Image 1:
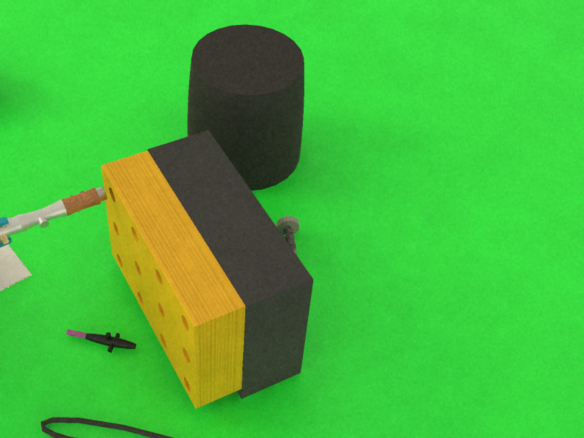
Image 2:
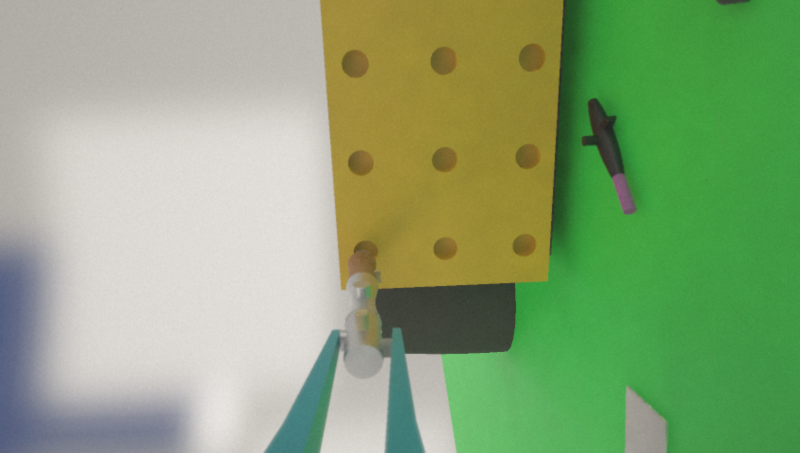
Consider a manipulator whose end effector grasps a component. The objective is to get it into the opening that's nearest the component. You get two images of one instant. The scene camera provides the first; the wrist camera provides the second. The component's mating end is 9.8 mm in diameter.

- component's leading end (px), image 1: (104, 193)
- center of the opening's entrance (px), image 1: (112, 194)
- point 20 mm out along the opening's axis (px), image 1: (85, 203)
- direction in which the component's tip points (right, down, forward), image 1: [0.87, -0.35, 0.34]
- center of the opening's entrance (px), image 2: (365, 252)
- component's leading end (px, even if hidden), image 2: (362, 260)
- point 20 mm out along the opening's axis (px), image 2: (364, 268)
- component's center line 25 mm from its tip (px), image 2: (362, 282)
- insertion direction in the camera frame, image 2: [-0.03, -0.30, 0.95]
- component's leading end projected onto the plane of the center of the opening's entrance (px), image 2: (362, 256)
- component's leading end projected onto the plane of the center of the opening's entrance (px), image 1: (110, 191)
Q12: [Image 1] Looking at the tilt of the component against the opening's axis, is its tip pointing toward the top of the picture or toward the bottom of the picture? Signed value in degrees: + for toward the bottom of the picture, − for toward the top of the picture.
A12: -2
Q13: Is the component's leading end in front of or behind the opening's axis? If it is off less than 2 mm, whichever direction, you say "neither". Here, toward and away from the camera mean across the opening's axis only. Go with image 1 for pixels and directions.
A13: neither
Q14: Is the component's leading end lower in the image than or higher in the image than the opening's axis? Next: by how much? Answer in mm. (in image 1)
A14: 2.7 mm higher
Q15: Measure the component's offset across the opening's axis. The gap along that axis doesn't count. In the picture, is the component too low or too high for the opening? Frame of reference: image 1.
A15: It's too high in the picture.
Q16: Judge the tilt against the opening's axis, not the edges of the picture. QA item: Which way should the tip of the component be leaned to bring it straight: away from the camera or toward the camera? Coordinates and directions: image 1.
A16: The tip should be leaned 2° away from the camera.
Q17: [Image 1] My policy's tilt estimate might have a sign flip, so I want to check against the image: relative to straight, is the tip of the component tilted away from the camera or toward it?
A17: The tip is tilted toward the camera.
